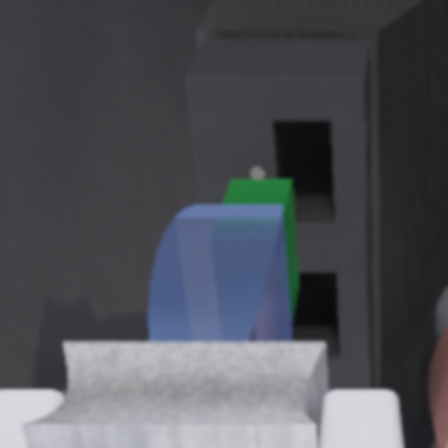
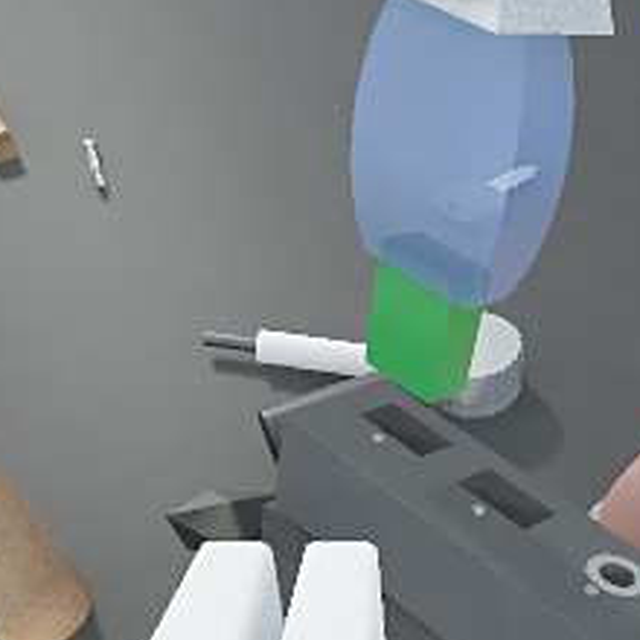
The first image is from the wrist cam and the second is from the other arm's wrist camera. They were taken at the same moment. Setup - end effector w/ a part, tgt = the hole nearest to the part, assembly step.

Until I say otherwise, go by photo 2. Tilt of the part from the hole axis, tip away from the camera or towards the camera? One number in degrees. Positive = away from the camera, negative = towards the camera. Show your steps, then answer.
If it were straight, the part would be seen about 63° from end-on
It's seen about 63° from end-on
Its tail end leans 63 - 63 = 0°
Answer: 0
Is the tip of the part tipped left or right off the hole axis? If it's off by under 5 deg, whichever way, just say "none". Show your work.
Tip at [414, 377]
50 mm back along its center line: [478, 34]
If it were straight, that would be at [478, 34]
The difference has a component of 0.0 px left
At about 7.72 px/mm, that's 0.0 / 7.72 = 0.0 mm
Its tail end leans asin(0.0 / 50) = 0° that way
Answer: none
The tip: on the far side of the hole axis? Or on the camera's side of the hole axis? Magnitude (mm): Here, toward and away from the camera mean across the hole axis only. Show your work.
Photo 2: tip at [414, 377], hole at [406, 429]
Photo 1: tip at [267, 229], hole at [304, 173]
Let g be the gap along the axis, d the offset away from photo 2's camera, and s the offset to the right in photo 2
s ≈ -0.4 mm
In photo 2 it looks 8.3 mm out along the axis: 0.87 g + 0.5 d = 8.3
In photo 1 it looks 8.7 mm out along the axis: 0.37 g - 0.76 d + 0.54 s = 8.7
Solving: g = 12.7 mm, d = -5.5 mm
Answer: Camera's side, 5.5 mm
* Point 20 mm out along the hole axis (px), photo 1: [293, 228]
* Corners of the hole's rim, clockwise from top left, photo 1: [272, 120], [331, 120], [335, 222], [280, 222]
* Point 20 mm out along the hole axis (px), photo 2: [426, 322]
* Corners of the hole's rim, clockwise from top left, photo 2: [359, 413], [393, 402], [454, 444], [420, 457]
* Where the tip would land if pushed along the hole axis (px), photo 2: [401, 444]
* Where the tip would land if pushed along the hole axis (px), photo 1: [276, 194]
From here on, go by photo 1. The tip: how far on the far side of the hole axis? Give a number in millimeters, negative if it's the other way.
4.4
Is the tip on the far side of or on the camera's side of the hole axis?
Far side
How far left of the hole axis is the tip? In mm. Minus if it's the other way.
3.4
